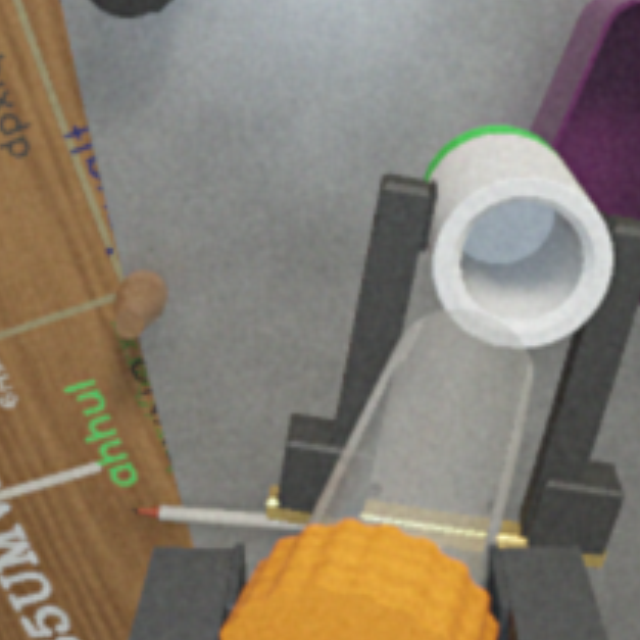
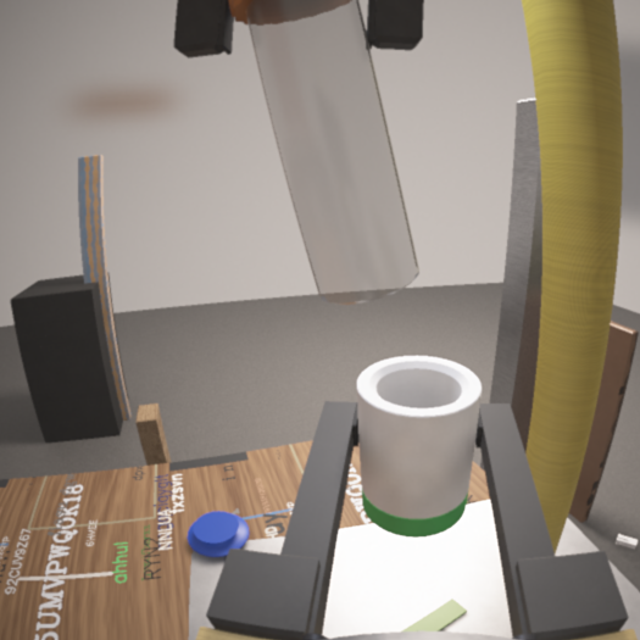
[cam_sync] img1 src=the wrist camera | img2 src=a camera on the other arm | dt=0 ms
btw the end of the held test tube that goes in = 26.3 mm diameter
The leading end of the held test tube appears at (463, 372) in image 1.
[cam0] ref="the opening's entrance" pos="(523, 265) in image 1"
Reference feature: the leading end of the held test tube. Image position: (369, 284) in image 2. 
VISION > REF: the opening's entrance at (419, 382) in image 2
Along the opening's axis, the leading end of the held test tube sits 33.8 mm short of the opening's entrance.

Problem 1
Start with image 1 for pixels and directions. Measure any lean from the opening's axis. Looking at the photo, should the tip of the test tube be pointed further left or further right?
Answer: It should be pointed further left.

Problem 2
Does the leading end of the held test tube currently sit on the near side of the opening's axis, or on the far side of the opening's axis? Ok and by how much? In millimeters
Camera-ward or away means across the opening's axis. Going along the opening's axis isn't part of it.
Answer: 3.3 mm to the far side

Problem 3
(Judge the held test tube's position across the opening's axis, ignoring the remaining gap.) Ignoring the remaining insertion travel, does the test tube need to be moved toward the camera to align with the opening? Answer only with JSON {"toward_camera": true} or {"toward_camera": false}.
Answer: {"toward_camera": true}
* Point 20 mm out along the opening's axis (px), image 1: (538, 300)
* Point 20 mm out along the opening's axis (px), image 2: (421, 321)
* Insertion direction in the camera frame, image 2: [-0.03, 0.93, 0.37]

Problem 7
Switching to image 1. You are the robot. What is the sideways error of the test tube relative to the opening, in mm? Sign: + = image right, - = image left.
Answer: -17.7 mm

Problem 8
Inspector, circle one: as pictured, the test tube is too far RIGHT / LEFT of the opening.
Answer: Left
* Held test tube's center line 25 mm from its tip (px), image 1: (439, 438)
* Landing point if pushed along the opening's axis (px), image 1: (448, 304)
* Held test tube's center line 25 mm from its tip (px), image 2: (345, 189)
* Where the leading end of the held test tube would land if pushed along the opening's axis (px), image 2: (370, 399)
